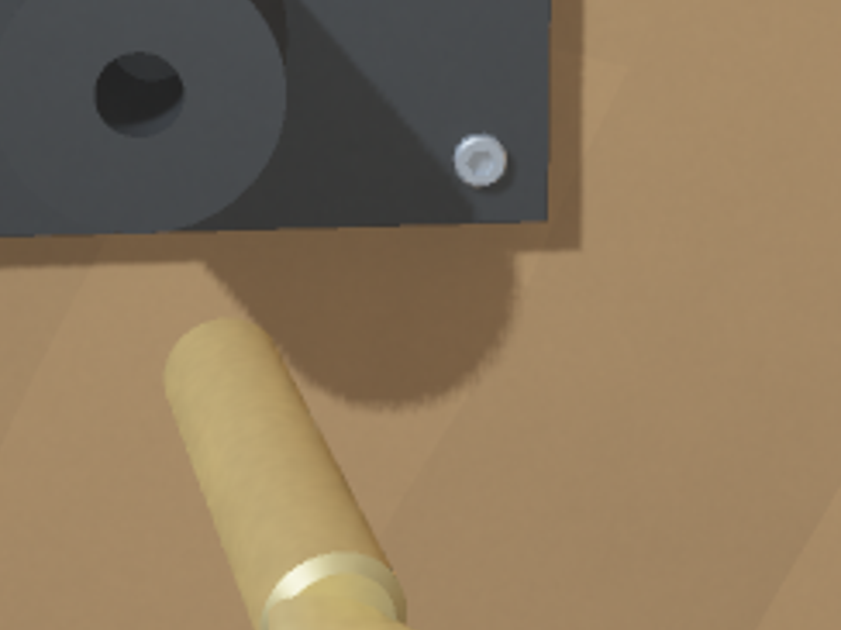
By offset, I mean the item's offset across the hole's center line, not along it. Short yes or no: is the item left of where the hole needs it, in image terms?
No
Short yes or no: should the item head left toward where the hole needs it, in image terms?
Yes
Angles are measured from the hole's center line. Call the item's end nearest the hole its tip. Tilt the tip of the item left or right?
Right
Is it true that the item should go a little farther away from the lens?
No
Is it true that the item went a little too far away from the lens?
Yes
